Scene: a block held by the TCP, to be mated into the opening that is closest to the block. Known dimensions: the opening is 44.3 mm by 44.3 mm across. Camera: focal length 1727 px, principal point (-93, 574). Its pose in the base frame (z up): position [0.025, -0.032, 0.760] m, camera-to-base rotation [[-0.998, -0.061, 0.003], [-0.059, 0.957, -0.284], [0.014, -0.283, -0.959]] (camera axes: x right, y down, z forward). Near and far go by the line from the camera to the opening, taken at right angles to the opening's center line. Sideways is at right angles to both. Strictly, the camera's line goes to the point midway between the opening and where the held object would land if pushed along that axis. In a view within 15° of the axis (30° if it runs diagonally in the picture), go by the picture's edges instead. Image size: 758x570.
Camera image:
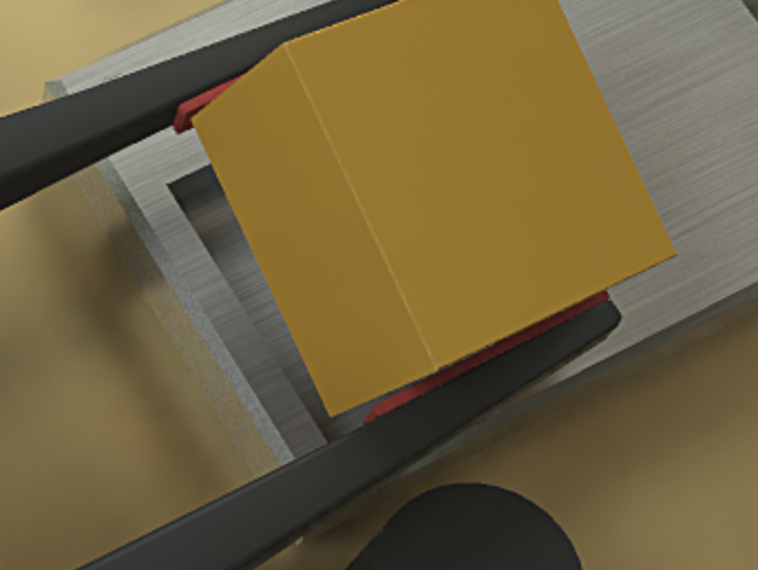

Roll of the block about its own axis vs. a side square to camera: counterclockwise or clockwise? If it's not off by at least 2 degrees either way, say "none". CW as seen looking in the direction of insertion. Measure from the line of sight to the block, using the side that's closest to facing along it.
Clockwise
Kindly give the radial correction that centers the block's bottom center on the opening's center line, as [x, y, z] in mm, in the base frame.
[-3.7, -2.3, 0.0]
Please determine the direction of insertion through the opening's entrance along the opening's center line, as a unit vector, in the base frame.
[0.00, 0.00, -1.00]
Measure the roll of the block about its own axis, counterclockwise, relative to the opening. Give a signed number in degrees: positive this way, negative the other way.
+0.5
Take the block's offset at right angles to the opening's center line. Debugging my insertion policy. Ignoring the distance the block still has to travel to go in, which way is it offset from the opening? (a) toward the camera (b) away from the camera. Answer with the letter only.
a
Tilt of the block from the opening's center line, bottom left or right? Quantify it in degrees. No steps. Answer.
19.8 degrees left
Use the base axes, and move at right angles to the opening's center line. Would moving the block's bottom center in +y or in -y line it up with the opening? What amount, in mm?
2.3 mm -y
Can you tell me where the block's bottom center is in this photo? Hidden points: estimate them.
(379, 217)
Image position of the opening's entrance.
(382, 246)
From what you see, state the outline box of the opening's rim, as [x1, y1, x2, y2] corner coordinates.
[165, 60, 602, 446]
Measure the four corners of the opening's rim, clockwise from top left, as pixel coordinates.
(165, 184), (430, 60), (602, 309), (329, 446)
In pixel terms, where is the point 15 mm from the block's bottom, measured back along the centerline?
(451, 174)
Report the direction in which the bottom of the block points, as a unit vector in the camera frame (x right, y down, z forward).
[-0.35, 0.16, 0.92]
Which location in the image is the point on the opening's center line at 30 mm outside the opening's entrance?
(449, 132)
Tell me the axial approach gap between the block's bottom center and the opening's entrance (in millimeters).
12.1
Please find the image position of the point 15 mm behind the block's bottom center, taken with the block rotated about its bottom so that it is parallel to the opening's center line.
(413, 159)
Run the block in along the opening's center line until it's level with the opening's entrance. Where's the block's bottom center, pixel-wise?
(355, 259)
